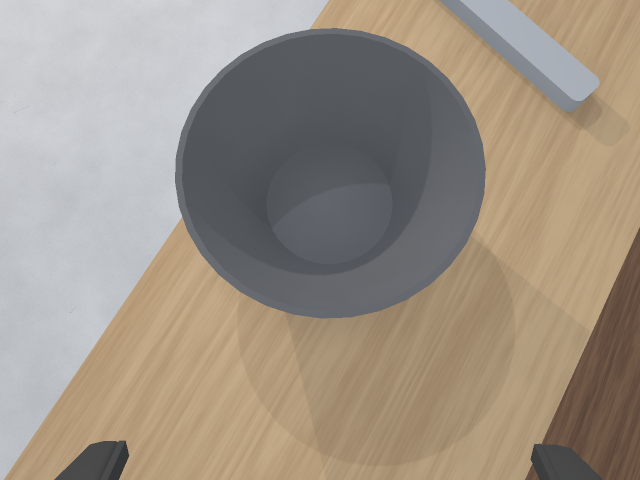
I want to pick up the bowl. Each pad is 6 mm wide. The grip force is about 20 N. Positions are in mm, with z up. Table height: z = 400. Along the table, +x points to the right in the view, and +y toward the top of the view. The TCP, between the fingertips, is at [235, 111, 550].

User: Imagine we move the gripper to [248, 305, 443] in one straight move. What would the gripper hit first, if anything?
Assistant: The bowl
